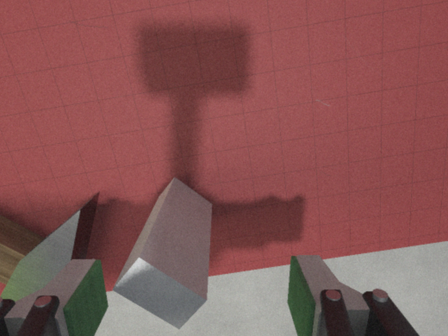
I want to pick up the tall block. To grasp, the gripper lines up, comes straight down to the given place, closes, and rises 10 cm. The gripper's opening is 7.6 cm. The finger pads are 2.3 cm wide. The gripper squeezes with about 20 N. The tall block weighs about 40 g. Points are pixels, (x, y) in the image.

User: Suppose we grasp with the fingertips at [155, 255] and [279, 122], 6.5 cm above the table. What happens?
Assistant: A finger hits the tall block on the way in.
